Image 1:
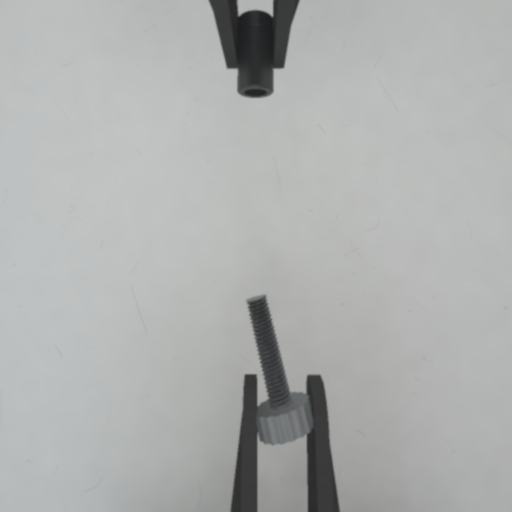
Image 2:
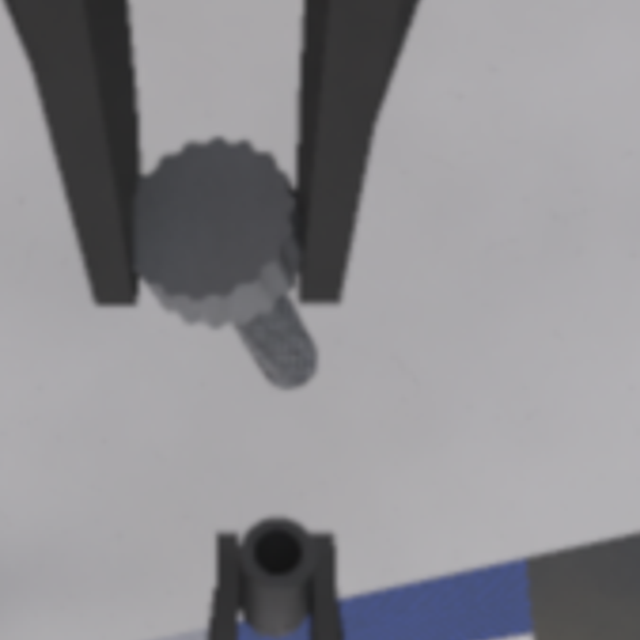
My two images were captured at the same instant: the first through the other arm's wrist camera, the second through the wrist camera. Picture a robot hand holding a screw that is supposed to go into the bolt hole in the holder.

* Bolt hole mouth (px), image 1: [255, 92]
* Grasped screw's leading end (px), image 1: [255, 297]
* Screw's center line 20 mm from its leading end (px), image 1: [275, 379]
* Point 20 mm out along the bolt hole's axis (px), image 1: [255, 159]
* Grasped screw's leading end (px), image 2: [291, 363]
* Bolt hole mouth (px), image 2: [277, 552]
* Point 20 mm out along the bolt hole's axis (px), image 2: [281, 498]
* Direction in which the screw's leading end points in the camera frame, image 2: [0.26, 0.22, 0.94]
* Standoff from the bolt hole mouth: 57.1 mm
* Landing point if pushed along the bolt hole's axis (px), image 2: [277, 552]
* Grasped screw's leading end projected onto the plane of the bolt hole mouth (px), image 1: [255, 92]
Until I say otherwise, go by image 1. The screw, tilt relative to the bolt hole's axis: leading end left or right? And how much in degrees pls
14.3° left
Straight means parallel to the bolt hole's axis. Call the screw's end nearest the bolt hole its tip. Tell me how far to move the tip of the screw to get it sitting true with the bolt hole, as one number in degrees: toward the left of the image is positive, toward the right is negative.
-14.3°
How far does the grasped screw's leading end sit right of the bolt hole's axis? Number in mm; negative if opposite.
0.1
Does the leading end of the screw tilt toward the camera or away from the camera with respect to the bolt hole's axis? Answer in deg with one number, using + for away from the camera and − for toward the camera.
4.6
